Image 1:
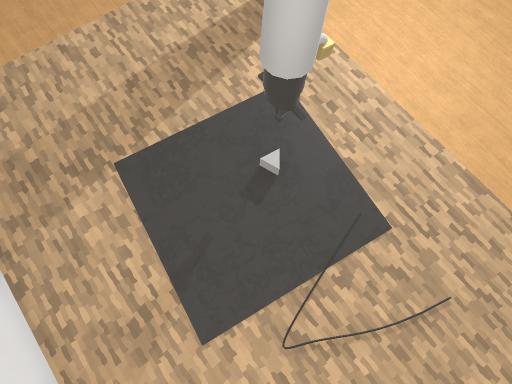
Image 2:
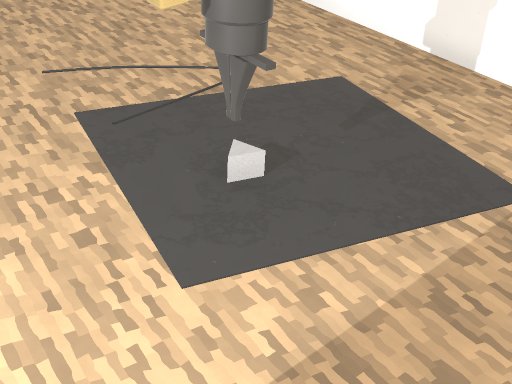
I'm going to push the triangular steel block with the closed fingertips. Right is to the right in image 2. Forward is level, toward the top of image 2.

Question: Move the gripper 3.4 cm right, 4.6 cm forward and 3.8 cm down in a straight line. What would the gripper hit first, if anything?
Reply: Nothing
